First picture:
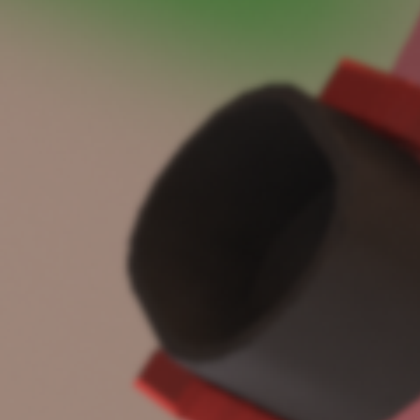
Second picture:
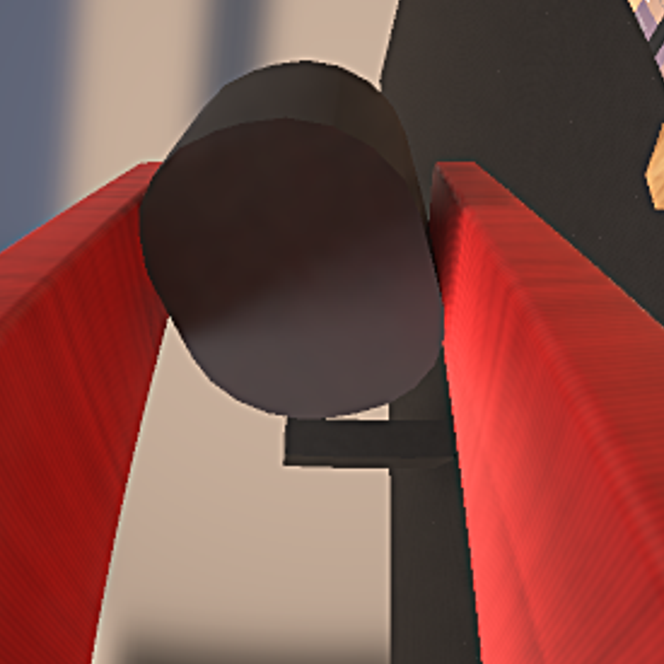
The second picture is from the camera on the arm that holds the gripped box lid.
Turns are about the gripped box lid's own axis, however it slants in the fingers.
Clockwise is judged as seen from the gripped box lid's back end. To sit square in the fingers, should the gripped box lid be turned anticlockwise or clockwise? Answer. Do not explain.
Clockwise

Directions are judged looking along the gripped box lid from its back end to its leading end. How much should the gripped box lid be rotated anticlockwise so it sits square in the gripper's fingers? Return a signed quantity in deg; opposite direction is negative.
-16.3
